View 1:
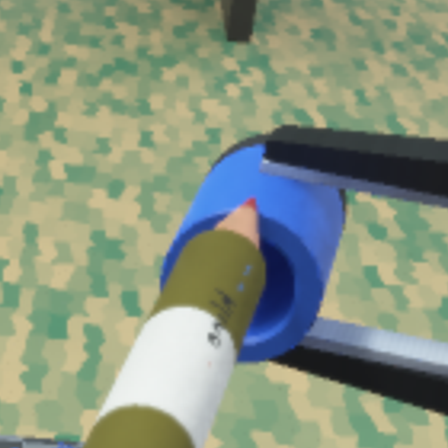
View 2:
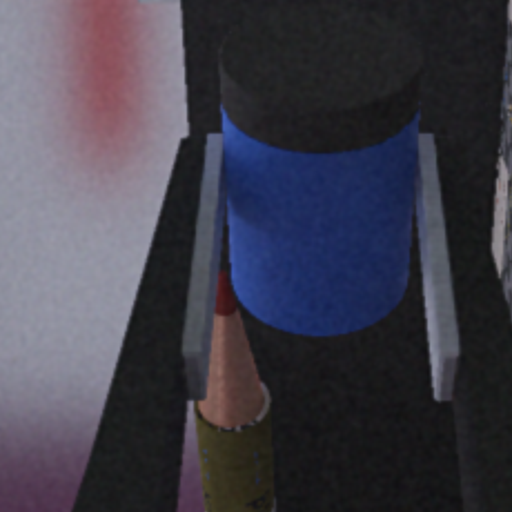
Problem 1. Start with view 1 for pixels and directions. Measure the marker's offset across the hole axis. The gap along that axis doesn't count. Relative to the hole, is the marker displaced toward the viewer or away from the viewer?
Toward the viewer
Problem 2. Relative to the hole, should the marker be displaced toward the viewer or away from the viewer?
Away from the viewer
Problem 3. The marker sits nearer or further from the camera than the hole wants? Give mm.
Nearer, 15 mm.
